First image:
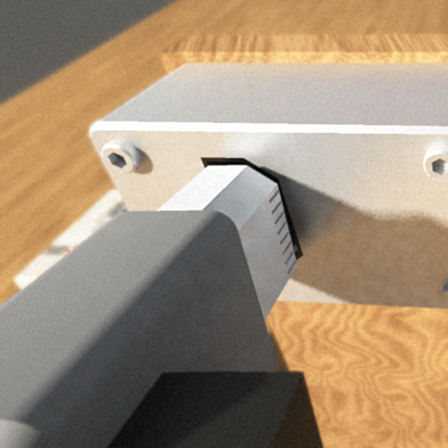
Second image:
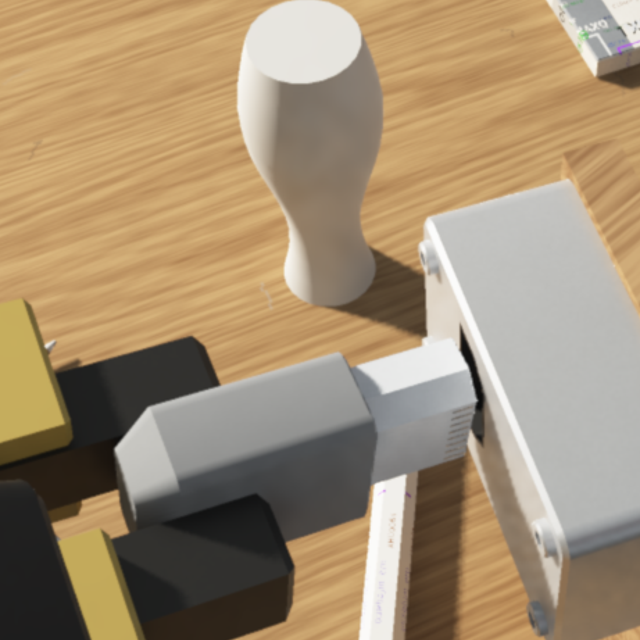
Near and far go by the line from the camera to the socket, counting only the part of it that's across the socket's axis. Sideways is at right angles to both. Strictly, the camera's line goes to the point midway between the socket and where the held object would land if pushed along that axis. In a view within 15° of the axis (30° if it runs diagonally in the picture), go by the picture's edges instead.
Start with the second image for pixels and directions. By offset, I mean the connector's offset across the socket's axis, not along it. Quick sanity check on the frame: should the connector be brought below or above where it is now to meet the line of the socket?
Above
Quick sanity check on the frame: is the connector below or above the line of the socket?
Below
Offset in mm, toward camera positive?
1.3 mm
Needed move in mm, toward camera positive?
-1.3 mm
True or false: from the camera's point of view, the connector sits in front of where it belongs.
True
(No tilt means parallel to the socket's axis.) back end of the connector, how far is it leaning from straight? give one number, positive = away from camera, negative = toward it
-8°
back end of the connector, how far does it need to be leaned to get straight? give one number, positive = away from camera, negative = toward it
+8°
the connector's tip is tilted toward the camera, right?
no
